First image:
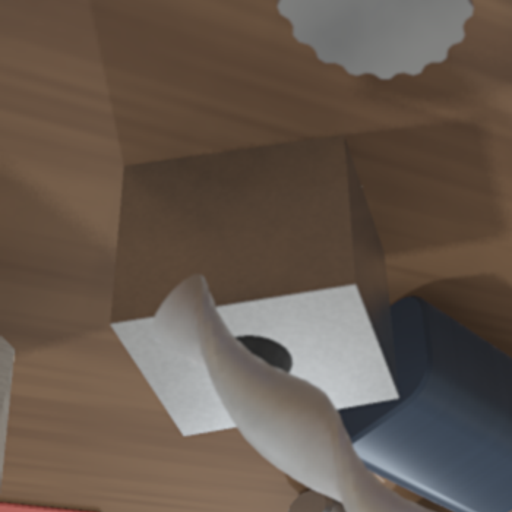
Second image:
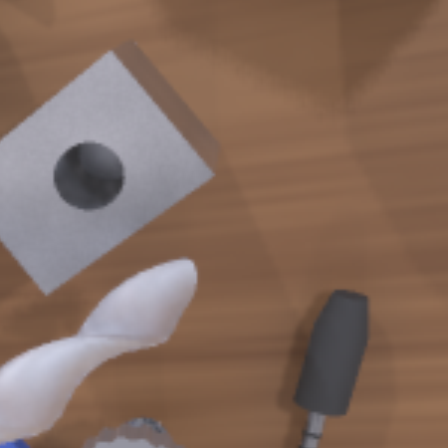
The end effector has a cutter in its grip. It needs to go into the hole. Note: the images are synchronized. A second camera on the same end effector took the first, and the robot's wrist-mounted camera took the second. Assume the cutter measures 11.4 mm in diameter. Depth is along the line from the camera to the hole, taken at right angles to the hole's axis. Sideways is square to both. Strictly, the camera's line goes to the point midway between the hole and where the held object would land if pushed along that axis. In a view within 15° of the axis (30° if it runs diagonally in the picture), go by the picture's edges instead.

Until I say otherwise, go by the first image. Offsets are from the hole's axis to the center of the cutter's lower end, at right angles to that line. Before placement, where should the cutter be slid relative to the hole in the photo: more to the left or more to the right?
It should be slid more to the right.

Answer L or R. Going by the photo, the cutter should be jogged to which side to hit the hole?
R

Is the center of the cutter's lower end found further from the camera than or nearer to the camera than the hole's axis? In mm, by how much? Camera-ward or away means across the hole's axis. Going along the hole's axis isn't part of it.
Nearer, 20.6 mm

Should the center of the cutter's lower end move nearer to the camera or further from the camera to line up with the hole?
Further

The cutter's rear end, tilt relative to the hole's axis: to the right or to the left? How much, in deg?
Right, 33°
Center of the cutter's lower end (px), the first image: (177, 307)
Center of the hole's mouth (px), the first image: (252, 361)
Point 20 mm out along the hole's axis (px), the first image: (252, 461)
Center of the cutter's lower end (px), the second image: (180, 285)
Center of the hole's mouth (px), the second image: (88, 176)
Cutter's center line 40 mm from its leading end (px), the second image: (19, 401)
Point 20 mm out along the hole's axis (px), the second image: (71, 197)
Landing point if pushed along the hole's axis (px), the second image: (183, 271)
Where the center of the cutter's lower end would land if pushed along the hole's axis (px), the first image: (179, 257)
